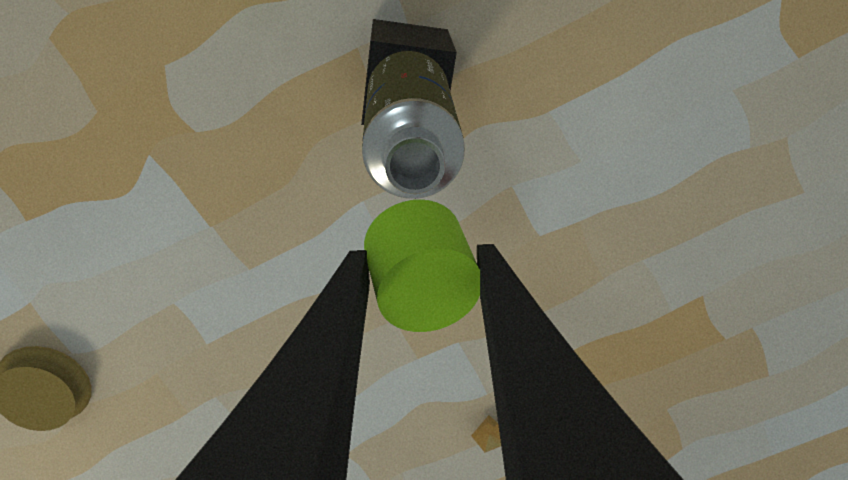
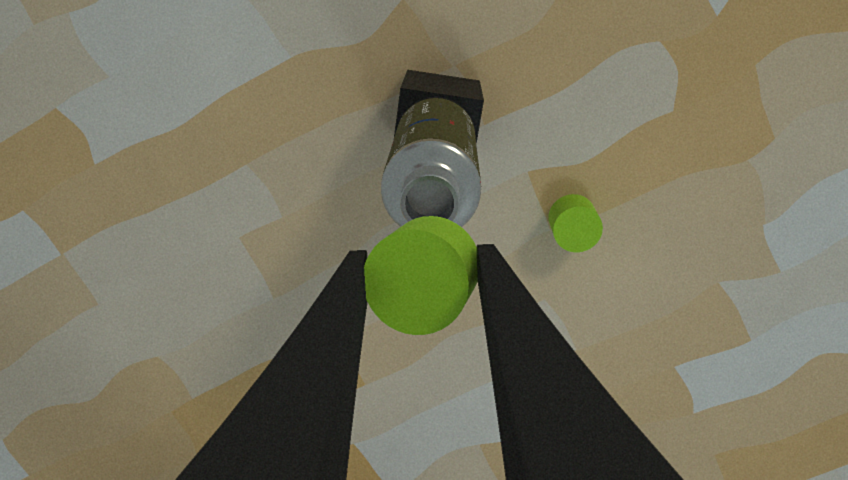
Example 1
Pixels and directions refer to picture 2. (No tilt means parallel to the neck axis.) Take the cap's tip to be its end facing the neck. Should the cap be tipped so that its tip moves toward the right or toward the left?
Its tip should move toward the left.
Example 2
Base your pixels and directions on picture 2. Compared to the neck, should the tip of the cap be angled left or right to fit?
Left.
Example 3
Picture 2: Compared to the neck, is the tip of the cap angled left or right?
Right.
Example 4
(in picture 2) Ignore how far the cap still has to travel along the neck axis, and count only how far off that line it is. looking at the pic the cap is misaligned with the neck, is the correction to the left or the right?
to the left
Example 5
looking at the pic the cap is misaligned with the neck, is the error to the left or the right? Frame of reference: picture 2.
to the right
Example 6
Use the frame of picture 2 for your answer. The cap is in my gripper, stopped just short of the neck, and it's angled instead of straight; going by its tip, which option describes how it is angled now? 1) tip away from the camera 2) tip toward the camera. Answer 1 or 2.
1
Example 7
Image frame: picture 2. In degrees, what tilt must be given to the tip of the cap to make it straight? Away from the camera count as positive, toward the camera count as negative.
-9.8°
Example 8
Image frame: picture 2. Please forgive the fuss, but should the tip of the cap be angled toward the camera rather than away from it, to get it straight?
Yes
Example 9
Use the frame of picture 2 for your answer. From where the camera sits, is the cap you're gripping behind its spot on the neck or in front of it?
In front
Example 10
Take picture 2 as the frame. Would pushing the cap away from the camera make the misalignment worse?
No
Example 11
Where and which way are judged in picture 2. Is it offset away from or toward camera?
Toward
